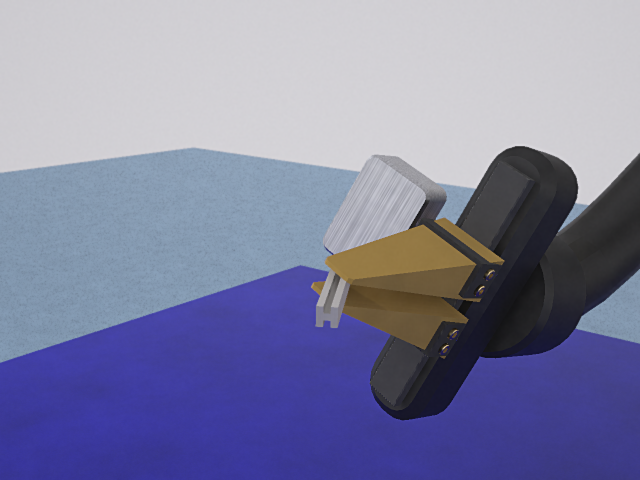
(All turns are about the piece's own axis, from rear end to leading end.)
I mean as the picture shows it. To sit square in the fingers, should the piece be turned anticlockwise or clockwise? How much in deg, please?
Clockwise, 25.5 deg
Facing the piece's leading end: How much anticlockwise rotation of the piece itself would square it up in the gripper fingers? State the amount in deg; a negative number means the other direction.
-25.5
